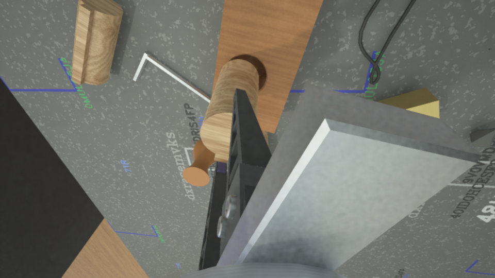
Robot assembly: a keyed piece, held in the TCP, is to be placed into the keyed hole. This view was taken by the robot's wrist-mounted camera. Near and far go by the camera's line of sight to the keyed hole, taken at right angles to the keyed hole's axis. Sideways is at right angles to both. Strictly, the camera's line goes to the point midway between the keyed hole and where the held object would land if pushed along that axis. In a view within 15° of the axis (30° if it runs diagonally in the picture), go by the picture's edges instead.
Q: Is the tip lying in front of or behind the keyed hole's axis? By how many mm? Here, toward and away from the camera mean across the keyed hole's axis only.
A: Behind, 2 mm

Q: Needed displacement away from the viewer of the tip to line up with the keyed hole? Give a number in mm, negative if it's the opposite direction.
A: -2
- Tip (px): (239, 78)
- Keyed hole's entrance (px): (245, 75)
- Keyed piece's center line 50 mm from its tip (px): (231, 121)
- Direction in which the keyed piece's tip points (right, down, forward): [0.05, -0.63, 0.77]
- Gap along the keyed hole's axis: 4 mm
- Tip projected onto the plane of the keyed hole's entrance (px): (240, 76)
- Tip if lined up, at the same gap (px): (244, 78)
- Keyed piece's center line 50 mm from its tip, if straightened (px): (221, 119)
